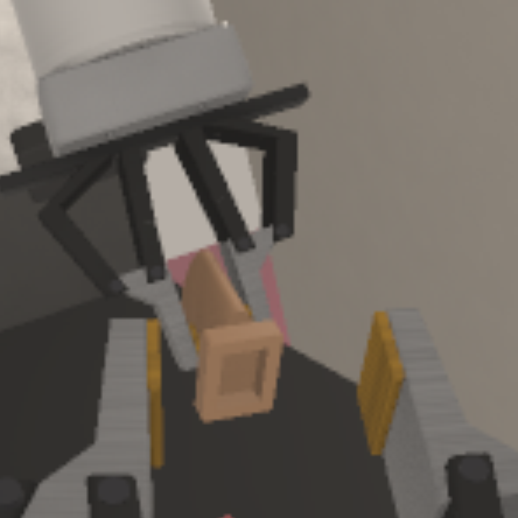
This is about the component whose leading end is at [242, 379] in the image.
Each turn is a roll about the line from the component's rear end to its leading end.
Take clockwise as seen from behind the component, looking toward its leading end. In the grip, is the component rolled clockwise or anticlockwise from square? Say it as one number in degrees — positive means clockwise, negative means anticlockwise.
-13.5

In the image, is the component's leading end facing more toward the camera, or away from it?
toward

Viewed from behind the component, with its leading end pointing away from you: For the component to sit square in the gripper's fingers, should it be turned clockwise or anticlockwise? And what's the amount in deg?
clockwise, 13.5 degrees

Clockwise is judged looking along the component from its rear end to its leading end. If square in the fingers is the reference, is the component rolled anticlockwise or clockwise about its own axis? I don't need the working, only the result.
anticlockwise

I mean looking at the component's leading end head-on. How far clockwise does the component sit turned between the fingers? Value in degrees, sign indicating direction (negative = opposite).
13.5
